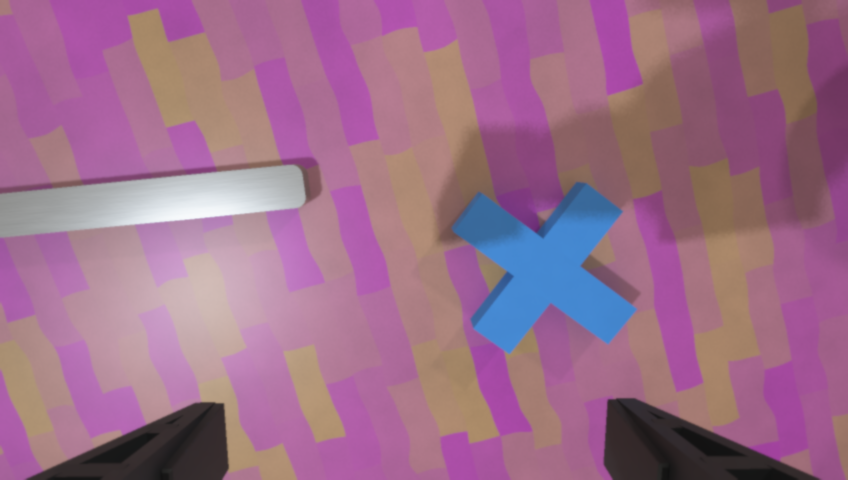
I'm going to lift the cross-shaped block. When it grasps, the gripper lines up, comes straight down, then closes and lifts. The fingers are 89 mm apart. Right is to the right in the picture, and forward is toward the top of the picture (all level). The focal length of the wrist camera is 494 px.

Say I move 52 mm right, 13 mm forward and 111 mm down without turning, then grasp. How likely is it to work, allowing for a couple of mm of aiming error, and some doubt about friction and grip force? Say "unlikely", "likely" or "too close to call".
likely

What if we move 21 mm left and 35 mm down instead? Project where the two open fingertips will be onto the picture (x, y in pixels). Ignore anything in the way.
(200, 371) and (492, 369)

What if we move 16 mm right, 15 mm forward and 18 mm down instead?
(309, 344) and (642, 342)

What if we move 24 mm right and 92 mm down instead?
(366, 313) and (578, 312)
